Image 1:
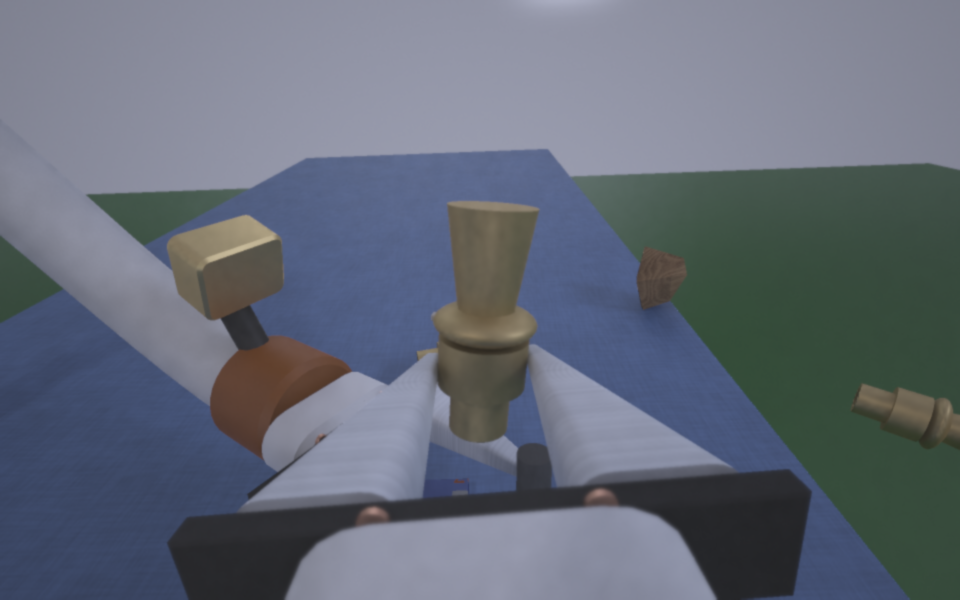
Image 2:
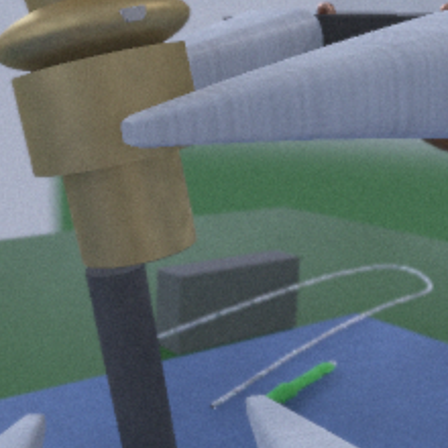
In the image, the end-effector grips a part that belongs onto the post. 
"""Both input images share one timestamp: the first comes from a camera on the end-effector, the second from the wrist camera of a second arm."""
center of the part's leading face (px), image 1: (478, 425)
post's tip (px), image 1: (534, 453)
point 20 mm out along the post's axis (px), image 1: (536, 399)
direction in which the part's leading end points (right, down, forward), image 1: [-0.06, 0.95, 0.30]
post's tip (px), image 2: (114, 266)
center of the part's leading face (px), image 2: (139, 250)
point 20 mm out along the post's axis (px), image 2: (95, 164)
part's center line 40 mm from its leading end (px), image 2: (86, 9)
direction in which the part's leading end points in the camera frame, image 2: [0.21, 0.92, 0.32]
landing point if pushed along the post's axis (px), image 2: (147, 293)
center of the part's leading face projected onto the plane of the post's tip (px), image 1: (478, 445)
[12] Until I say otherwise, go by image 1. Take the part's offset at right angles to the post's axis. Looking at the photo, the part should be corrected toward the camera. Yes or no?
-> Yes
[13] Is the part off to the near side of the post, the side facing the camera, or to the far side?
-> far
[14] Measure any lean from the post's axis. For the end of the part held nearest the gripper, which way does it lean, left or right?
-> right
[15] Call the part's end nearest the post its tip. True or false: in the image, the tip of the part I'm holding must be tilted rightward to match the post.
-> True
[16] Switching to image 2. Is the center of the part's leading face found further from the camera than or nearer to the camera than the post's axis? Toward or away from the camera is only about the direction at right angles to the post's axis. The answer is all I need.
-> nearer
